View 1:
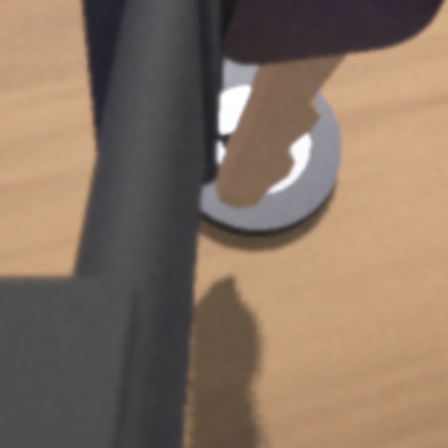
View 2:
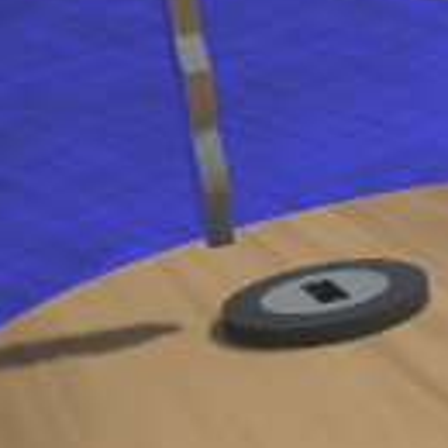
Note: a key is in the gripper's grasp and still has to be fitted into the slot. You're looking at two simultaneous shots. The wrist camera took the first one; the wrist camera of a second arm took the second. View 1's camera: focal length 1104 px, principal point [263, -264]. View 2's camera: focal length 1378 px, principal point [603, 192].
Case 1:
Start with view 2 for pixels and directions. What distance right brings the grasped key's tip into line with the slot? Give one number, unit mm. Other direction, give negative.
9.8

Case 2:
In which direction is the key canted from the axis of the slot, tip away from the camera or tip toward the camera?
Away

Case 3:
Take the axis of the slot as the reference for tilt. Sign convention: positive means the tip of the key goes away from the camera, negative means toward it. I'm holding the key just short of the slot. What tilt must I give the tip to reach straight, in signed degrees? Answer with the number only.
-4

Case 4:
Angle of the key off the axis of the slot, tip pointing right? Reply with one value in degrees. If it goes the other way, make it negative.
-1
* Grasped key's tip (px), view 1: [243, 196]
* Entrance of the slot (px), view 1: [254, 138]
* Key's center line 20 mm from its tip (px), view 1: [284, 107]
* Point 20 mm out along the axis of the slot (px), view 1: [279, 55]
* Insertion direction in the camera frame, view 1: [-0.14, 0.71, 0.69]
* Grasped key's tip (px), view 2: [220, 243]
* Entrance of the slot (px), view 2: [325, 291]
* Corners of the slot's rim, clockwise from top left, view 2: [298, 286], [327, 278], [352, 297], [322, 305]
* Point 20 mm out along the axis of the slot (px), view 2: [294, 109]
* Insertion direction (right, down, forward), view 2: [0.11, 0.96, 0.26]
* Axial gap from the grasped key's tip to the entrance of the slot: 6.5 mm
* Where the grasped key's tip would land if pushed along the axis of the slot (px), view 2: [231, 301]
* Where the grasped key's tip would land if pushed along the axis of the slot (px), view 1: [236, 220]

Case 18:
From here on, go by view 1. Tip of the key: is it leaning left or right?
Left.
